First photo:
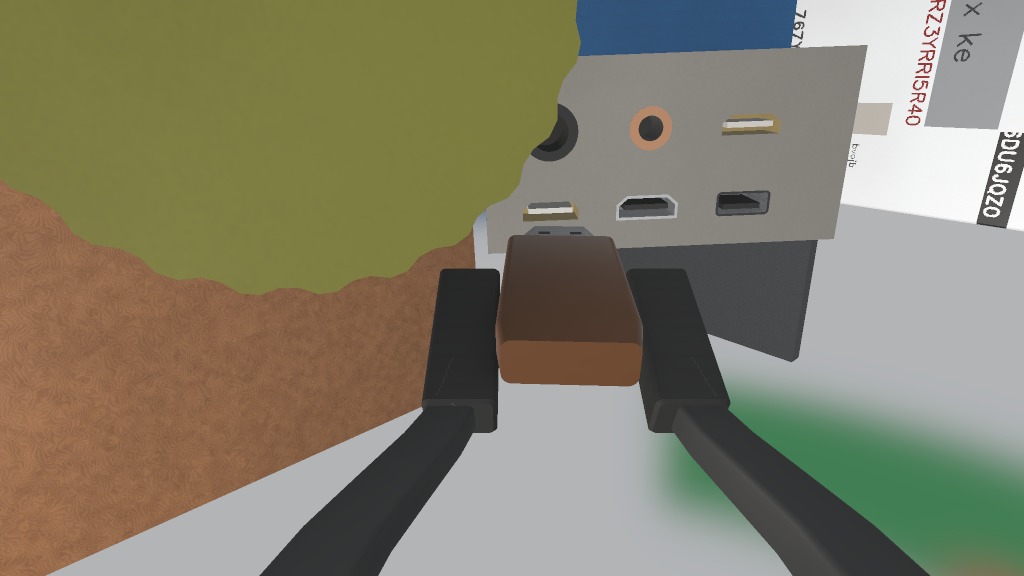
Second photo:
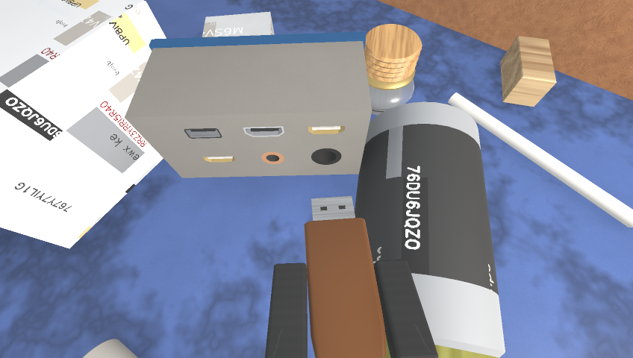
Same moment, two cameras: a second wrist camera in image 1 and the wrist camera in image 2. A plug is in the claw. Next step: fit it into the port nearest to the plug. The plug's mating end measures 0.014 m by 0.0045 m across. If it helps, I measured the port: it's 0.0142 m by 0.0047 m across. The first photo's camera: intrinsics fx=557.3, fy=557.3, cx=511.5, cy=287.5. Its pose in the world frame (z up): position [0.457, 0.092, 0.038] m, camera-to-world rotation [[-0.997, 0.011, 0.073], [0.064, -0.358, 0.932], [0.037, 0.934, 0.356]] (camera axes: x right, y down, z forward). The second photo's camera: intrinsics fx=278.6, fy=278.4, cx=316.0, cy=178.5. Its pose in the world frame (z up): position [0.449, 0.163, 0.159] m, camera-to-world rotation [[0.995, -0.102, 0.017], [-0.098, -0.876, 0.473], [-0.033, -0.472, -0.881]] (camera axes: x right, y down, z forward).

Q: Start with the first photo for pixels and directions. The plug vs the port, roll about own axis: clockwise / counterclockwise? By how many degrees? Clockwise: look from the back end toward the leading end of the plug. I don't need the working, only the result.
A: clockwise, 2.1 degrees
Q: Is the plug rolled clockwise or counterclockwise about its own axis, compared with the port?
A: clockwise
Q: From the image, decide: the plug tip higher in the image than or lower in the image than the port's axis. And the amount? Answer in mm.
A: higher, 2 mm
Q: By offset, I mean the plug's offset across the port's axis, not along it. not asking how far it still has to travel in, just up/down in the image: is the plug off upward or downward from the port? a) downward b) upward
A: b
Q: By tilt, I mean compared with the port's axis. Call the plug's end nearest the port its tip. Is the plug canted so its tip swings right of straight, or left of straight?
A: Right
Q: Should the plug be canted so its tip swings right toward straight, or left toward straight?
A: Left
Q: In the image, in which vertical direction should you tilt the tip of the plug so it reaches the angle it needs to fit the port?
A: Down
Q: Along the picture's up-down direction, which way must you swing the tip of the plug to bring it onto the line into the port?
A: Downward
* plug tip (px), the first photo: (558, 236)
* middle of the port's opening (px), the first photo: (550, 211)
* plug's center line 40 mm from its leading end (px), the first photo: (567, 334)
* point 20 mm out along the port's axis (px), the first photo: (559, 231)
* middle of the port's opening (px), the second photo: (326, 130)
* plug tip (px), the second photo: (331, 199)
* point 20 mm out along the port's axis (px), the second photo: (327, 174)
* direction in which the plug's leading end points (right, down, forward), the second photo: [-0.08, -0.84, 0.54]
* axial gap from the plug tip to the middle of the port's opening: 29 mm
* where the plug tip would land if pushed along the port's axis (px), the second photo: (328, 132)
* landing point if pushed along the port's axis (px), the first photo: (546, 205)
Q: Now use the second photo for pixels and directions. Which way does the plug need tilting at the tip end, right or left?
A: Right
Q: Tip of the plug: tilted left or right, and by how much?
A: Left by 4.3°
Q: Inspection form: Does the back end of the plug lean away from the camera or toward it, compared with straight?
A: The back end leans 4.3° toward the camera.
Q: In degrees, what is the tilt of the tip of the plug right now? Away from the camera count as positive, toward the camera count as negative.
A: +4.3°
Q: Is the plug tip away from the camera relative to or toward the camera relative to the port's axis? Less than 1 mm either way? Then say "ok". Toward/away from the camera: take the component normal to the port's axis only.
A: away
